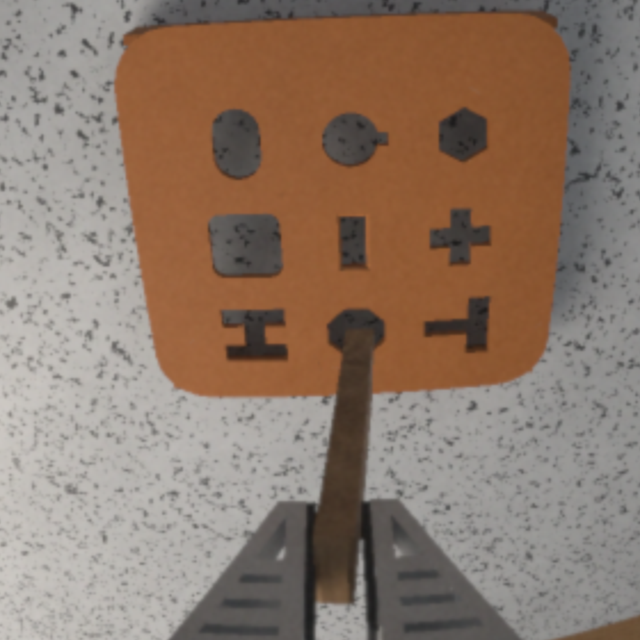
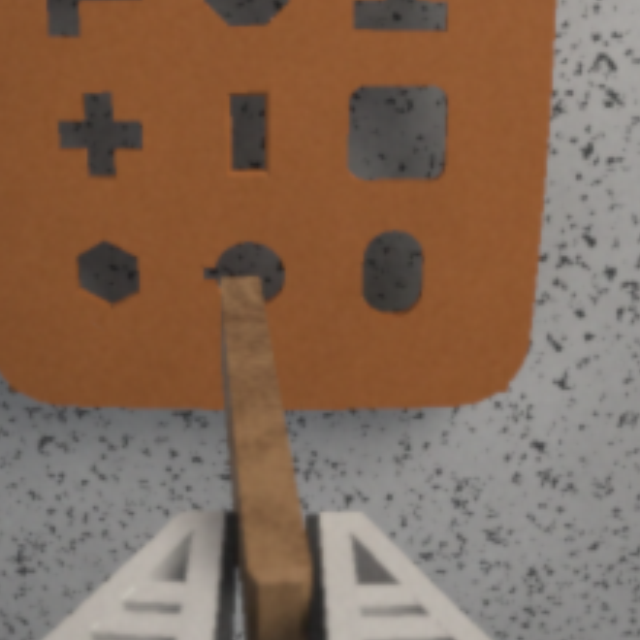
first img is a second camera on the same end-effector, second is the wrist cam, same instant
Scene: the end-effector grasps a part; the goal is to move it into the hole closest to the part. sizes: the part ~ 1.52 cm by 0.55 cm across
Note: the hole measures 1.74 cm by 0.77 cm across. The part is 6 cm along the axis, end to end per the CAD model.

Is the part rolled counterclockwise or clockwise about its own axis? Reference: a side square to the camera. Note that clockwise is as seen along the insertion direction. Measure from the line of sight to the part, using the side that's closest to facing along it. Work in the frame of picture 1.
Counterclockwise

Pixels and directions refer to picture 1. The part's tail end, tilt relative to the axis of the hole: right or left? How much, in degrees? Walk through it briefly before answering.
Leading end at (360, 358)
50 mm back along its center line: (340, 527)
If it were straight, that would be at (373, 542)
The difference has a component of 32.0 px left
At about 6.69 px/mm, that's 32.0 / 6.69 = 4.8 mm
Its tail end leans asin(4.8 / 50) = 6° that way, so its leading end points right
So: 6 degrees left

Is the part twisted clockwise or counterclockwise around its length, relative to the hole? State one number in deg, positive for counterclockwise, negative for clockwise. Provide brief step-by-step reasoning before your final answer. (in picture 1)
Across its leading end, its midline runs from (350, 357) to (369, 358)
Matched to the hole, that would run from (350, 358) to (369, 358)
So it's rolled about 1° clockwise
So: -1

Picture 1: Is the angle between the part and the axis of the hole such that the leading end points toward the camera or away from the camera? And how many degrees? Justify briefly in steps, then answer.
Leading end at (360, 358)
50 mm back along its center line: (340, 527)
If it were straight, that would be at (373, 542)
The difference has a component of 15.1 px toward the camera
At about 4.05 px/mm, that's 15.1 / 4.05 = 3.7 mm
Its tail end leans asin(3.7 / 50) = 4° that way, so its leading end points away from the camera
So: 4 degrees away

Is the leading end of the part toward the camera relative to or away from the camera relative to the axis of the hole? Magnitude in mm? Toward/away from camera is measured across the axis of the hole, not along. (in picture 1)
10.5 mm toward

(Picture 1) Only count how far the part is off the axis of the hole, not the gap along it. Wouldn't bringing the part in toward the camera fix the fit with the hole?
No
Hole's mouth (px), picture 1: (353, 242)
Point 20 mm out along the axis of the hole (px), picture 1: (356, 274)
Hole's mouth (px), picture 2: (247, 134)
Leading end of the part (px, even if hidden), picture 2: (239, 321)
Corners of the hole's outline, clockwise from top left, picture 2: (229, 96), (264, 96), (265, 172), (230, 172)
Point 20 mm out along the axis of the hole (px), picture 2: (244, 157)
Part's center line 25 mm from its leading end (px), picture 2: (251, 418)
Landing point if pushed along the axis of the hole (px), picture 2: (254, 180)
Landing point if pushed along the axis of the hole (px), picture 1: (348, 212)
